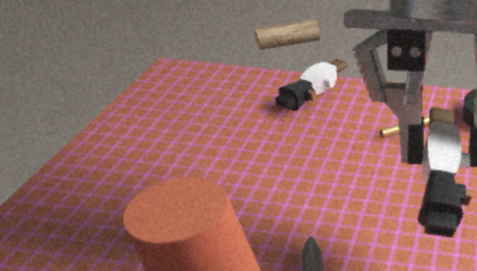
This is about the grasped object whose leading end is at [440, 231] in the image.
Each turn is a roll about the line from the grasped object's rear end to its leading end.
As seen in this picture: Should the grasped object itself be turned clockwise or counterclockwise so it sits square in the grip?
Counterclockwise
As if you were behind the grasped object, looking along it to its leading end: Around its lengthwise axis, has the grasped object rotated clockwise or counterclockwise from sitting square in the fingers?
Counterclockwise
